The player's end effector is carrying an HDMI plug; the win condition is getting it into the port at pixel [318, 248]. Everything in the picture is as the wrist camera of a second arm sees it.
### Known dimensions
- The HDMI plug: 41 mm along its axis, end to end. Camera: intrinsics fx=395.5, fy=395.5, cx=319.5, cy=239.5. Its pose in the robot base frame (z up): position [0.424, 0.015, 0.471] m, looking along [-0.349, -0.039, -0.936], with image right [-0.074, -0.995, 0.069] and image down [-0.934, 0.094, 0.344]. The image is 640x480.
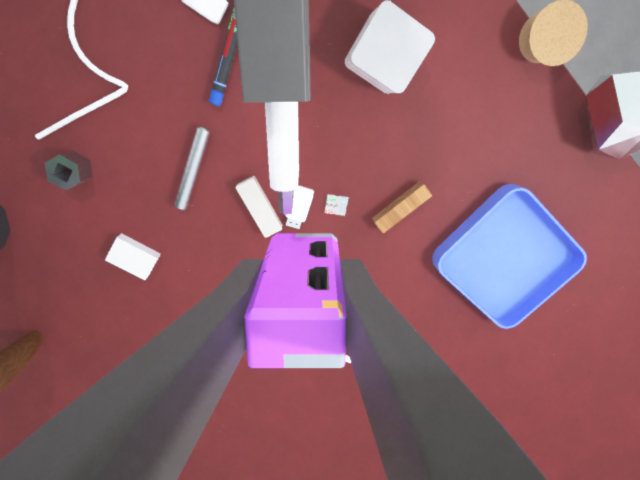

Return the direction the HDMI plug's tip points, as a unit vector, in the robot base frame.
[-0.98, 0.07, -0.20]
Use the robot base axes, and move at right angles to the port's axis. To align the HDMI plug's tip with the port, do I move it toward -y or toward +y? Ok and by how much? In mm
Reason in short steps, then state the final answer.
Move to the right ≈ 10.4 mm, along [-0.07, -1.00, 0.02]
Move further from the camera ≈ 0.1 mm, along [-0.01, -0.02, -1.00]
y: 10.4 × -1.0 + 0.1 × -0.02 = -10.4 mm
Final answer: -y, 10.4 mm
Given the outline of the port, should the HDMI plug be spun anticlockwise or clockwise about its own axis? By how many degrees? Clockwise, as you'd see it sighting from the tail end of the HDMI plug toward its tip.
clockwise, 1 degree
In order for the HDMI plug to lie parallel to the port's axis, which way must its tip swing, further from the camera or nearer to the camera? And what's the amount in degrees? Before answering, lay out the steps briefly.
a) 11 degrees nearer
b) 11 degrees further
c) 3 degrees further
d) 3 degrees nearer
If it were straight, the HDMI plug would be seen about 75° from end-on
It's seen about 64° from end-on
Its tail end leans 75 - 64 = 11° nearer to the camera, so its tip points further from the camera
Final answer: a
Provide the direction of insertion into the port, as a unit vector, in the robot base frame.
[-1.00, 0.08, 0.01]
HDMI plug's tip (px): [286, 204]
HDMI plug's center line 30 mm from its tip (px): [282, 109]
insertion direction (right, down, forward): [0.00, 0.94, 0.34]
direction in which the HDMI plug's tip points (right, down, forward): [-0.01, 0.85, 0.52]
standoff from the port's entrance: 15.6 mm
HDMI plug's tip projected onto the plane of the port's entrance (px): [287, 249]
